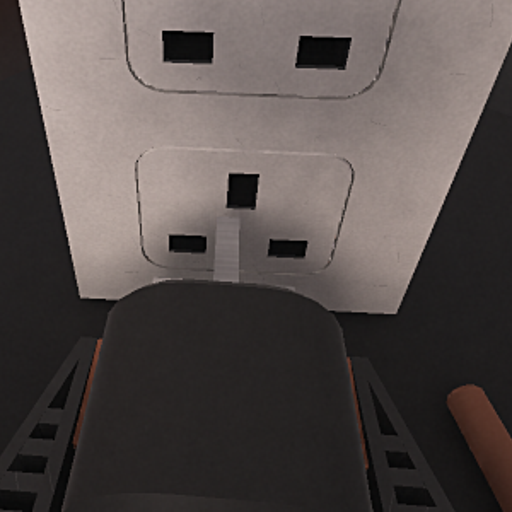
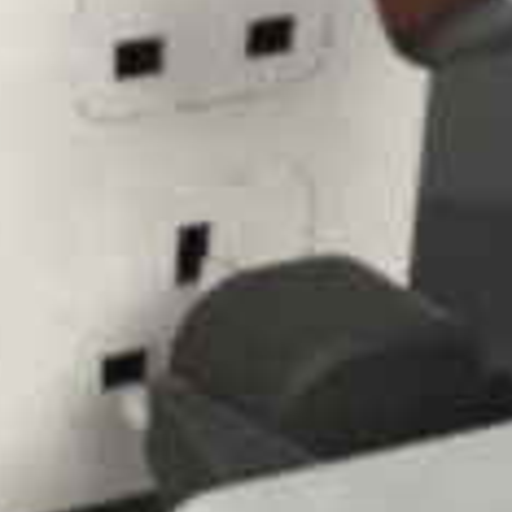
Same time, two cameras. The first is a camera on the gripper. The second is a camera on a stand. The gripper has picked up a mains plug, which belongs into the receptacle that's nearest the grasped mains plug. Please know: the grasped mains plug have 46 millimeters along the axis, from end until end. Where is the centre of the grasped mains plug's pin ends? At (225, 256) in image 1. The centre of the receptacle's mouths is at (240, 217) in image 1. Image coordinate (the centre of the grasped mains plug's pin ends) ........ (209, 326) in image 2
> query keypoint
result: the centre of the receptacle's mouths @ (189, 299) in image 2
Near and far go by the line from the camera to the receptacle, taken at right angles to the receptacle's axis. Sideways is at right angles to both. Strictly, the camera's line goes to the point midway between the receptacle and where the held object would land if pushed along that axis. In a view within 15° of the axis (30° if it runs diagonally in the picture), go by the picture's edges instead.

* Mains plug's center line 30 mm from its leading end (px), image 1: (219, 427)
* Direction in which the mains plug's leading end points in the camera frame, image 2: [-0.41, -0.43, 0.81]
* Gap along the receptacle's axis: 10.3 mm
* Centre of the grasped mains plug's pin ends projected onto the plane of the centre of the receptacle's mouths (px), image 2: (173, 300)
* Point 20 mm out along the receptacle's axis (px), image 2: (261, 350)
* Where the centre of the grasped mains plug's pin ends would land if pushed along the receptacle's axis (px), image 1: (225, 215)
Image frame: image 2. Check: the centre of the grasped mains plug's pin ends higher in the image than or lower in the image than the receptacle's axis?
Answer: Lower
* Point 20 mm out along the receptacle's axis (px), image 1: (241, 303)
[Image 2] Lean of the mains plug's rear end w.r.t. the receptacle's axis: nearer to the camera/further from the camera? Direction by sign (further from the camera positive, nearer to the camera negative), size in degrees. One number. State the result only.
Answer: -1
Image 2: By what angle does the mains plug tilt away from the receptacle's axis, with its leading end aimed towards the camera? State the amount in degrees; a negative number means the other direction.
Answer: -1
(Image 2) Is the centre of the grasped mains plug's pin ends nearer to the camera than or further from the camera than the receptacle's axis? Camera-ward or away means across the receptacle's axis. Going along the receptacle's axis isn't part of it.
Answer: Nearer
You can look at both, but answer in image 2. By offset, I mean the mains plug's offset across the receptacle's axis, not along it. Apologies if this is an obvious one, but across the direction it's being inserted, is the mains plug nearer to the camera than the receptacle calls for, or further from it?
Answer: nearer
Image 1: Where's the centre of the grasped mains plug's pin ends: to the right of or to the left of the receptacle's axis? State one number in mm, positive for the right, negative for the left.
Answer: -2.9
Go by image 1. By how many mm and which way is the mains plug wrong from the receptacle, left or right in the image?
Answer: 2.9 mm left
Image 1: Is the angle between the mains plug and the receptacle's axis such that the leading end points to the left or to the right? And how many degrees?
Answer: Right, 1 deg
